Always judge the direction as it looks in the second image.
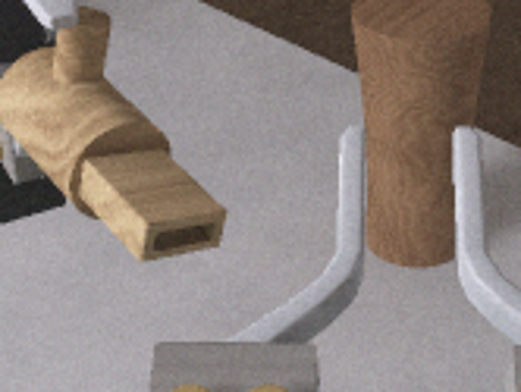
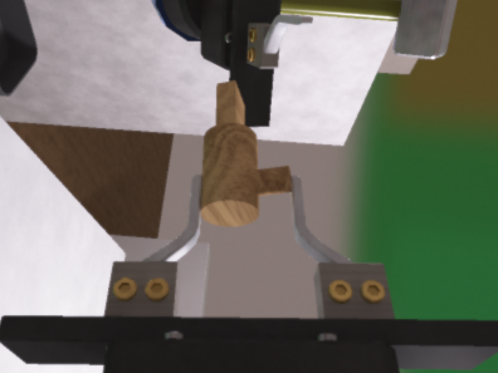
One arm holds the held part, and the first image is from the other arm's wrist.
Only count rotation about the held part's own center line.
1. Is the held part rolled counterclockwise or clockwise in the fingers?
Counterclockwise
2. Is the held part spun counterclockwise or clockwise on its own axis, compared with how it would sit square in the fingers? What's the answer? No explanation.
Counterclockwise
